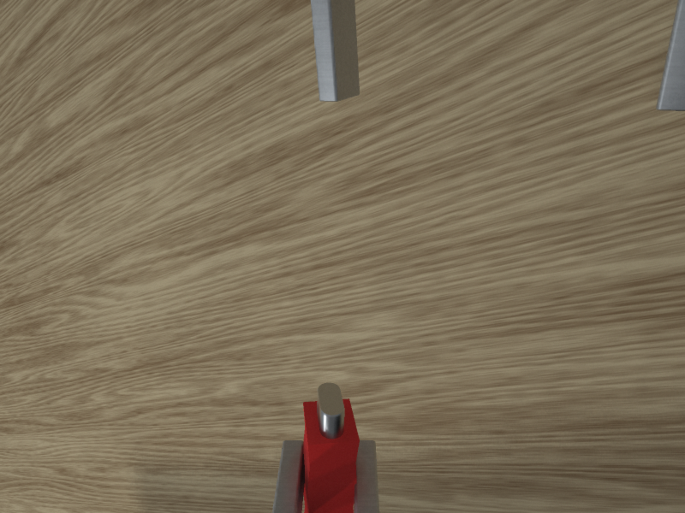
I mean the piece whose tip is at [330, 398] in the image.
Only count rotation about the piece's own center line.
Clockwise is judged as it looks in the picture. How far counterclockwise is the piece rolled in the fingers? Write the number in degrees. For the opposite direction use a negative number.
9
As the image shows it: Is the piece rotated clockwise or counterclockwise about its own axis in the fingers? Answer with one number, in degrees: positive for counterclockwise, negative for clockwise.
9
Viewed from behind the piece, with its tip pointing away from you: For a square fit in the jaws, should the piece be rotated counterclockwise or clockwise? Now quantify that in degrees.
9 degrees counterclockwise
